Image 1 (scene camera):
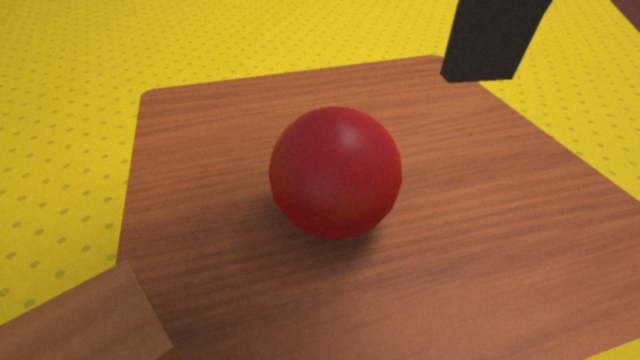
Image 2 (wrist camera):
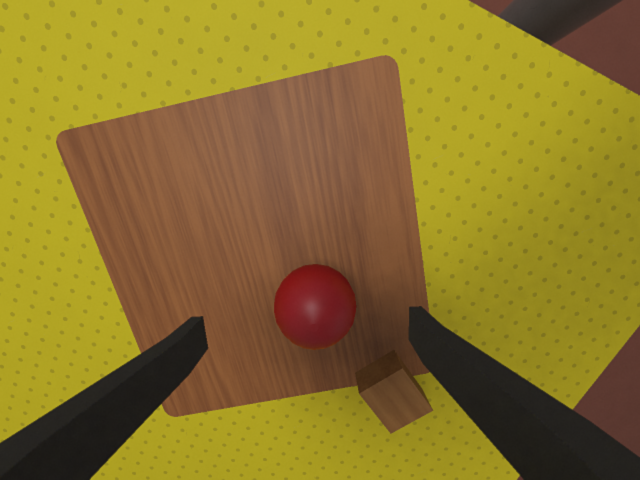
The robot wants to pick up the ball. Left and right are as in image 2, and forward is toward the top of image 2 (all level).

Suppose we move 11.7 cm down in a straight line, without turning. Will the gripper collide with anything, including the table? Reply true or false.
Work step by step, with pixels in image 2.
Path of the gripper's tip: [306, 328] to [313, 260]
Height above the table: 11.1 cm to -0.5 cm
After 11.2 cm, a finger hits the table at [366, 250].
Answer: true
